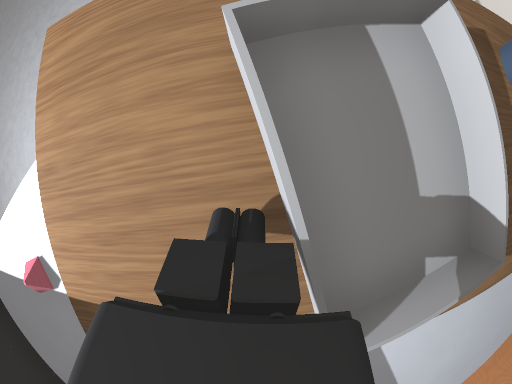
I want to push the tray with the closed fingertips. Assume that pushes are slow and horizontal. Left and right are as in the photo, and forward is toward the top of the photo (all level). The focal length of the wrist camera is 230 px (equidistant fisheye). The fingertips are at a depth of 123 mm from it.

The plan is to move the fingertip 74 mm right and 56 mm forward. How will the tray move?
It slides, and turns clockwise by about 10° (seen from above).
